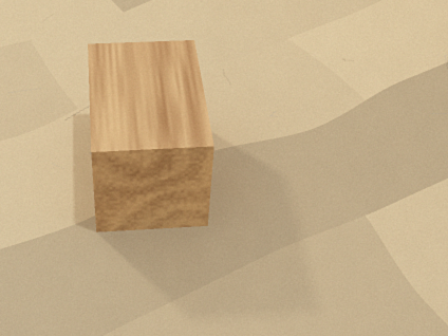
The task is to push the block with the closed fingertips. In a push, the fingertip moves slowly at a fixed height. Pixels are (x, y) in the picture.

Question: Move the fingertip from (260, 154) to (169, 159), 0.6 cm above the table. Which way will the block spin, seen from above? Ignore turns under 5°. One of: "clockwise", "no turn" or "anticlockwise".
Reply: no turn

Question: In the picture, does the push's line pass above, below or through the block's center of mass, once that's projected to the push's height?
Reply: Through it

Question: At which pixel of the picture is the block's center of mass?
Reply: (146, 133)

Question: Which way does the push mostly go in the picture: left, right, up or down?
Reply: left
